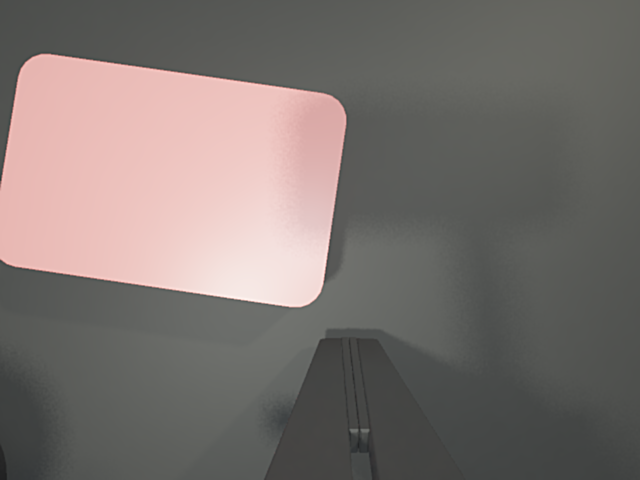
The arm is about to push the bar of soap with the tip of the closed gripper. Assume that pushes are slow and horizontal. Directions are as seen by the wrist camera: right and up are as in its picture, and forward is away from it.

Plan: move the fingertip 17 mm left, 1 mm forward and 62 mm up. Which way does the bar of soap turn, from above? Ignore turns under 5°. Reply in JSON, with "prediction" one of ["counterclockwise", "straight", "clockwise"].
{"prediction": "counterclockwise"}

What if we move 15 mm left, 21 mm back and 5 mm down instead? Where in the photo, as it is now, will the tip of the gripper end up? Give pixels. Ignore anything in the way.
(299, 387)
